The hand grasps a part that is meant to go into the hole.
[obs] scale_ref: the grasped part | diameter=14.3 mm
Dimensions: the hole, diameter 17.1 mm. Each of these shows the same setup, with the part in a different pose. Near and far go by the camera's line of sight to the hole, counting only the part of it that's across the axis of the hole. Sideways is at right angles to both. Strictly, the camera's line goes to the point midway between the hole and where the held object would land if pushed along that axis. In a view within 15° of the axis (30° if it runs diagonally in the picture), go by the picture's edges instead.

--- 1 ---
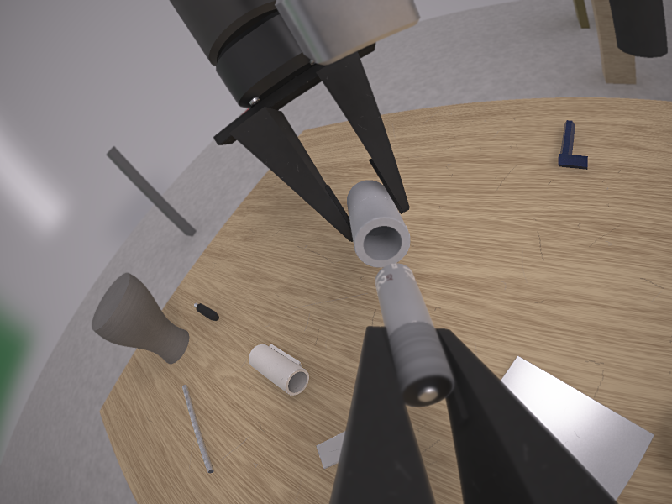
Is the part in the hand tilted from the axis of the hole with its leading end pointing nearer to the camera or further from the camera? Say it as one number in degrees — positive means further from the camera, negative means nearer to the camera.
0
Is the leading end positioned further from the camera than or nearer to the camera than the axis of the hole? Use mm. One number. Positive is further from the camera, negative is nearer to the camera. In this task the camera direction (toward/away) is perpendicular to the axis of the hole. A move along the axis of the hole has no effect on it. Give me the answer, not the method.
0.0
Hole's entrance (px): (382, 243)
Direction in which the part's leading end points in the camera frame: [-0.03, -0.49, 0.87]
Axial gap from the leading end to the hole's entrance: 27.6 mm

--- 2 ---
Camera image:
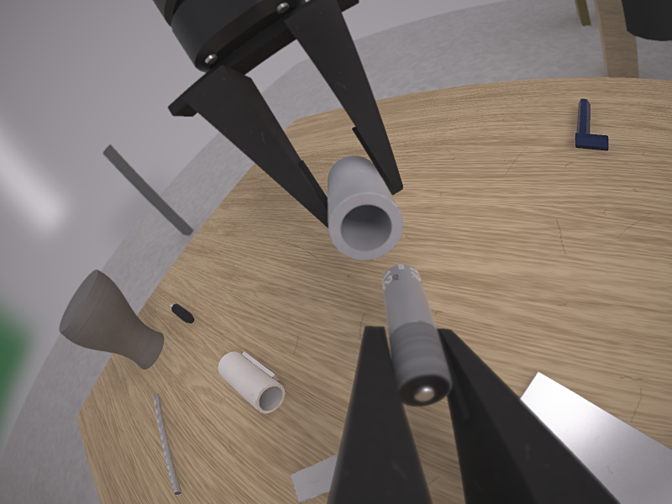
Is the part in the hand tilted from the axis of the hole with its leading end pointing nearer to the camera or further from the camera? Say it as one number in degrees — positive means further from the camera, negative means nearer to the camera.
2
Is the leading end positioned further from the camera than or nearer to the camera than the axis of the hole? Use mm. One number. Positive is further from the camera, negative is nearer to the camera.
24.1
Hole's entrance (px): (366, 228)
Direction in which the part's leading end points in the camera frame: [0.04, -0.48, 0.88]
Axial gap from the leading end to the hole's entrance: 0.6 mm

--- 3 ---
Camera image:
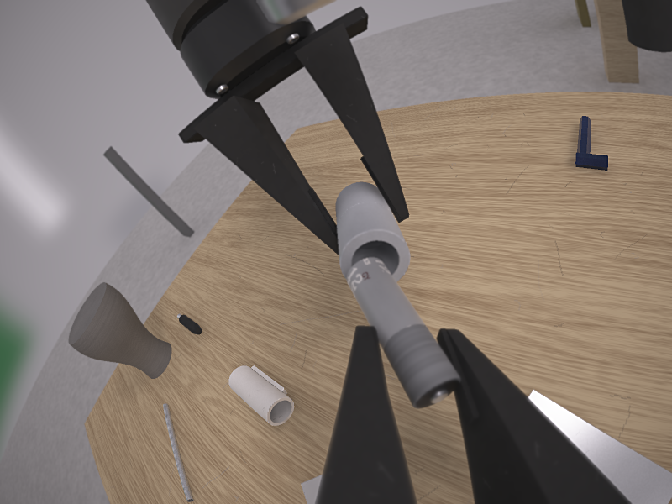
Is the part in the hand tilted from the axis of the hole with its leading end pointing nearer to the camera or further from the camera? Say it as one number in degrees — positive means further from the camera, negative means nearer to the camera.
-13
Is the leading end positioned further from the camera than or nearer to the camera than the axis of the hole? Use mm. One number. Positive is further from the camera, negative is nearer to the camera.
2.0
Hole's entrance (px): (375, 262)
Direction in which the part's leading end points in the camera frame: [-0.32, -0.59, 0.74]
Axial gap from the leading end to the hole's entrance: 2.3 mm

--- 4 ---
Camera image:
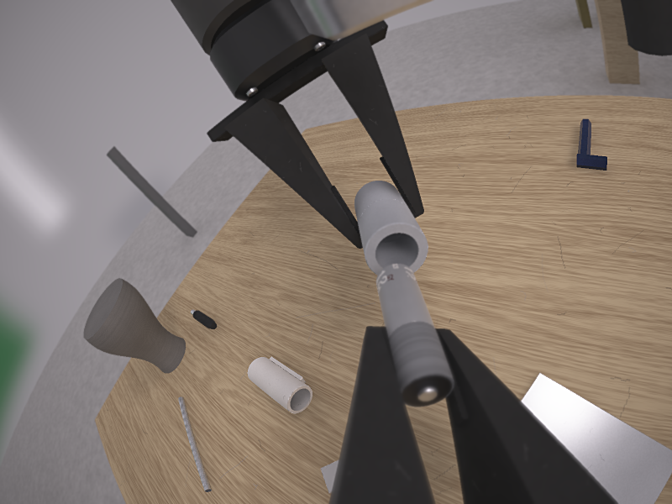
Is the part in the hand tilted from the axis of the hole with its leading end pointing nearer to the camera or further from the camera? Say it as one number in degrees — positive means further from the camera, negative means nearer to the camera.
0
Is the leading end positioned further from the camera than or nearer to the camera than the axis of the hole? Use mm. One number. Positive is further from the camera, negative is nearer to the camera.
4.0
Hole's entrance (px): (397, 252)
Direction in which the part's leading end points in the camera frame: [-0.02, -0.48, 0.87]
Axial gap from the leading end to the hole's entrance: 10.7 mm

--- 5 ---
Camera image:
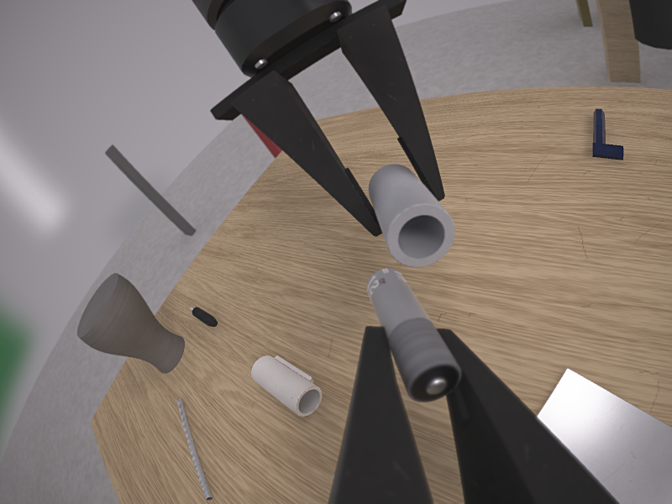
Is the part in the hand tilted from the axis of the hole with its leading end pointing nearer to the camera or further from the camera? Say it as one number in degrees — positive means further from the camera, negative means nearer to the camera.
3
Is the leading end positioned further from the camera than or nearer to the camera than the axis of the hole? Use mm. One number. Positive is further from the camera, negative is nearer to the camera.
12.0
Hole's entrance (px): (421, 237)
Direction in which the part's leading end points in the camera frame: [-0.12, -0.40, 0.91]
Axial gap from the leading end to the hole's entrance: 1.9 mm

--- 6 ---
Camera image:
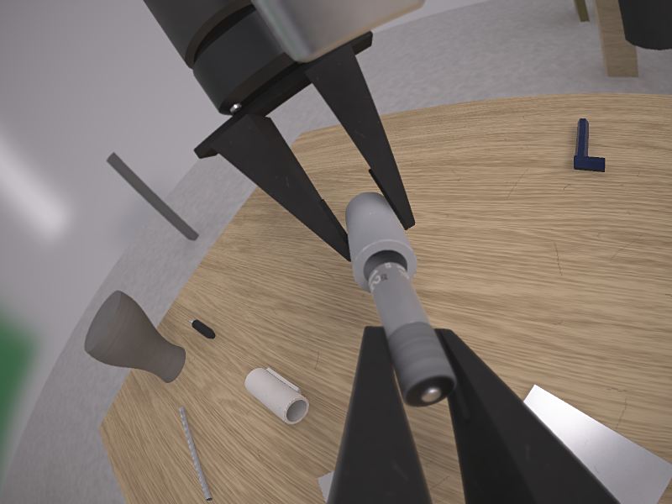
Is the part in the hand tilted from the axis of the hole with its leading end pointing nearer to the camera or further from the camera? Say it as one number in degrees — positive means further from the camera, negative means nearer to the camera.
-2
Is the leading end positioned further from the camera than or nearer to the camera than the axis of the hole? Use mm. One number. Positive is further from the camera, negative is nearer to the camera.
-0.4
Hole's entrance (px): (385, 269)
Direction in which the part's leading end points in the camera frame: [-0.09, -0.50, 0.86]
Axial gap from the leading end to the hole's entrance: 6.7 mm

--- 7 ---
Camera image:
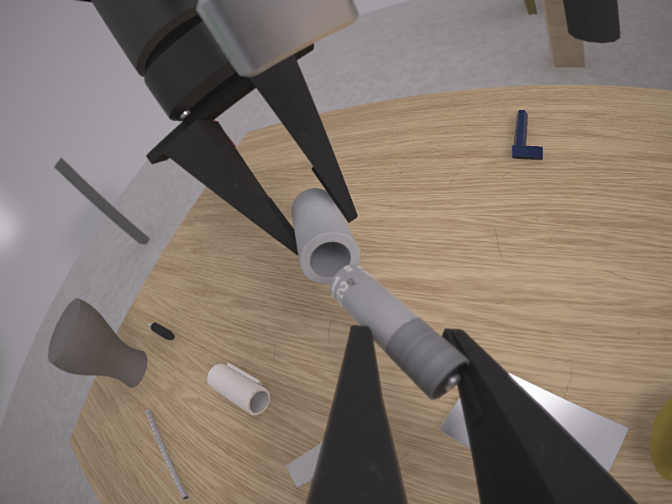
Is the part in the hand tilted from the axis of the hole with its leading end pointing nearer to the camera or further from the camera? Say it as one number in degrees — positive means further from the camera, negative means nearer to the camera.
-9
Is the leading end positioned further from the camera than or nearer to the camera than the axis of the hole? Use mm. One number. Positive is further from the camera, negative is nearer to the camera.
-4.0
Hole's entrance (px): (330, 260)
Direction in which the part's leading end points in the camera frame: [-0.52, -0.47, 0.71]
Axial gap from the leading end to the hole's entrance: 22.2 mm

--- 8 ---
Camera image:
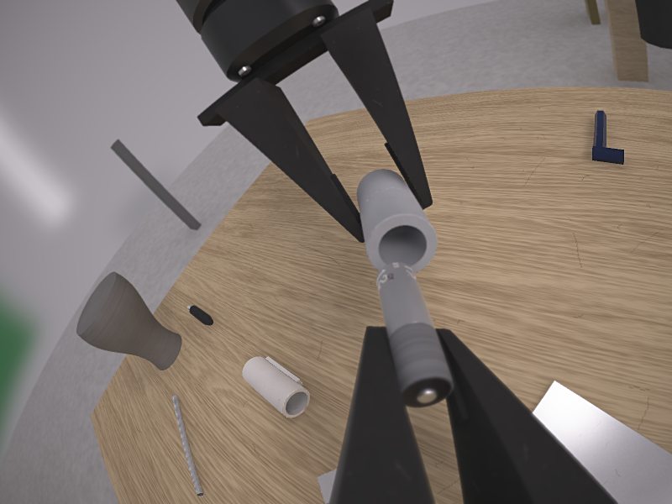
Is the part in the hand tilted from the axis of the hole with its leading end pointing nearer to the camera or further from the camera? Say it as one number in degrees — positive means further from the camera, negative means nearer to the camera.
-1
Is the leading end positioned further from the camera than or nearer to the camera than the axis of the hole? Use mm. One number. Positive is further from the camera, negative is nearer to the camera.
11.4
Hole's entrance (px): (402, 247)
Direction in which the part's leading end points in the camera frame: [-0.01, -0.51, 0.86]
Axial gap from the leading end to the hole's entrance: 0.2 mm
